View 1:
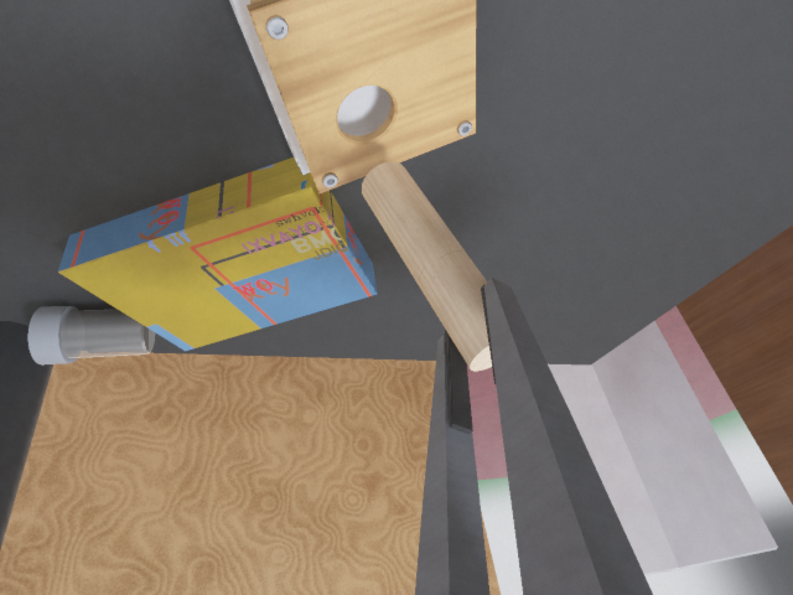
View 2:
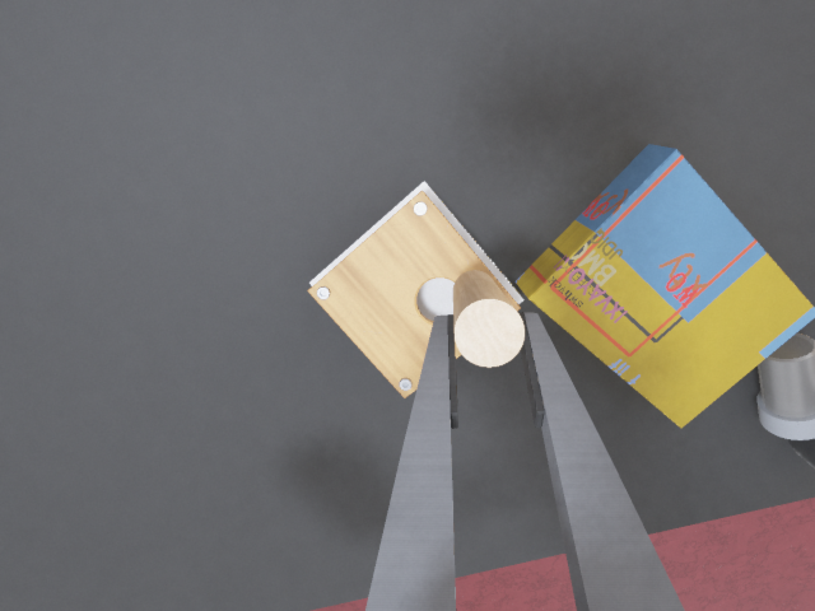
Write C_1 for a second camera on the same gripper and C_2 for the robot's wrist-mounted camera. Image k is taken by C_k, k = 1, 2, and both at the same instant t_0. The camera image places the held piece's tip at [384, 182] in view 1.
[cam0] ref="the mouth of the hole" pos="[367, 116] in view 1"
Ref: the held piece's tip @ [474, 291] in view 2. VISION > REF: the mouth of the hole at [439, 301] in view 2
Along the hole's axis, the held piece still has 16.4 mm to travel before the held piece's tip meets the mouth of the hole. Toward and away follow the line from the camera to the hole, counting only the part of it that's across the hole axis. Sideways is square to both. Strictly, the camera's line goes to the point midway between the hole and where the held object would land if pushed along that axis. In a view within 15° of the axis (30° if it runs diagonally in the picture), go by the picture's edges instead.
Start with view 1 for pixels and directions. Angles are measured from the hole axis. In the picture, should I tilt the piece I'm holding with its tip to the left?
No

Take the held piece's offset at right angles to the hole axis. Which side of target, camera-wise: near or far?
Far.

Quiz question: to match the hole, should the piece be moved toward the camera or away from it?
Toward it

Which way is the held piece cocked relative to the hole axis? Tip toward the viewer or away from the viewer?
Toward

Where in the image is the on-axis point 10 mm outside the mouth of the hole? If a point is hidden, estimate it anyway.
[377, 132]

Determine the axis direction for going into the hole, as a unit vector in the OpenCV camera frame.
[-0.38, -0.74, 0.55]

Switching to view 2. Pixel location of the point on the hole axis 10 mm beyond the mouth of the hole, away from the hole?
[439, 307]

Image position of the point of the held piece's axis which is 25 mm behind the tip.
[478, 301]

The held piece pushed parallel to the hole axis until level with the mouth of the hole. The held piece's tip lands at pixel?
[472, 283]

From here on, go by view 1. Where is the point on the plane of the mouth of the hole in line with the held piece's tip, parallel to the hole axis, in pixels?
[368, 155]
